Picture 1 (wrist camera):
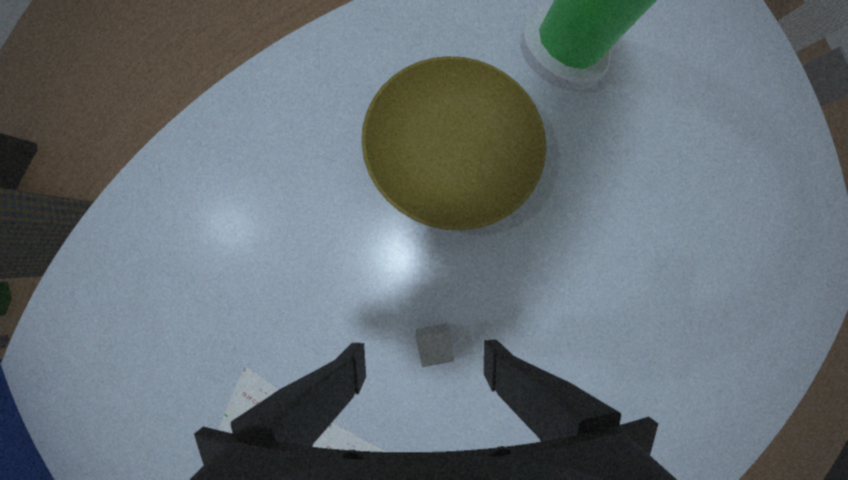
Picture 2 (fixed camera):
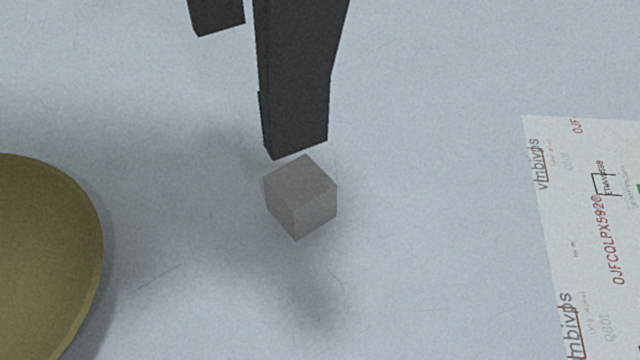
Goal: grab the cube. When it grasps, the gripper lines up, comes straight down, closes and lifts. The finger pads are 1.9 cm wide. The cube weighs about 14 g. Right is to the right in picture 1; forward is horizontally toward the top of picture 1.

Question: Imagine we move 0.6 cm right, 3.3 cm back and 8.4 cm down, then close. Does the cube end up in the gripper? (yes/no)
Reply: yes
